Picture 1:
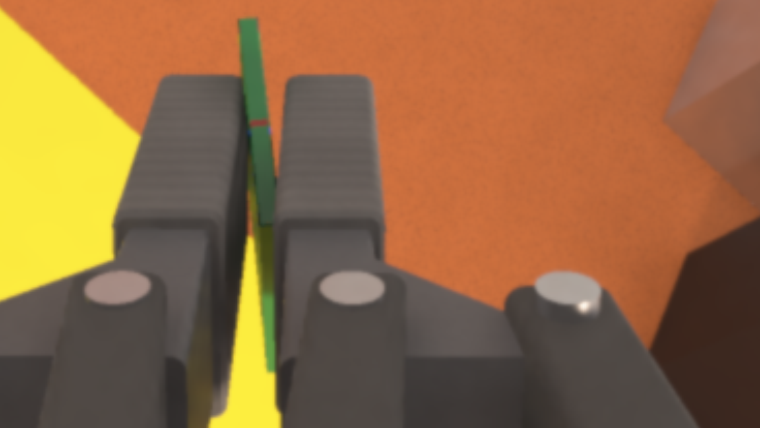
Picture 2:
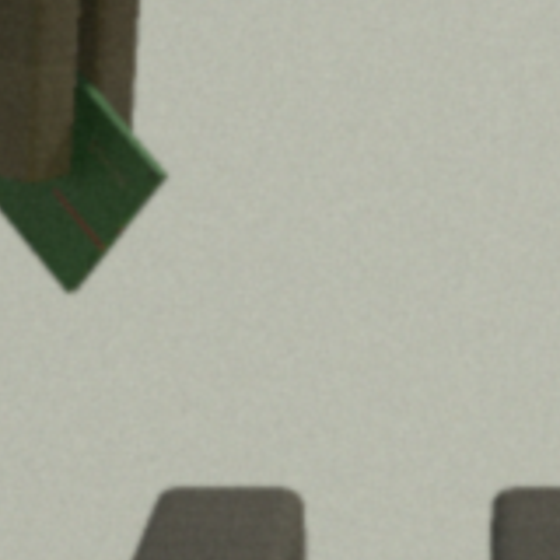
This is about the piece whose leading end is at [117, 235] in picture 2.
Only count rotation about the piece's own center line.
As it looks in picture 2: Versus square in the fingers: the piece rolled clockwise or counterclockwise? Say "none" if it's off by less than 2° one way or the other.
clockwise
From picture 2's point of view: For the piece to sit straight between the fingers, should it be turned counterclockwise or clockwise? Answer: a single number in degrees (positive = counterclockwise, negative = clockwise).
7
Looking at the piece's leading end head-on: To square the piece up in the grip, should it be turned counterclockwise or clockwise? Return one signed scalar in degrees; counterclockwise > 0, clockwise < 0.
7
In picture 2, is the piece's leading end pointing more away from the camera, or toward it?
toward
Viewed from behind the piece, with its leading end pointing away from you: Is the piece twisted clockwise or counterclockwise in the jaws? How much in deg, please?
counterclockwise, 7°
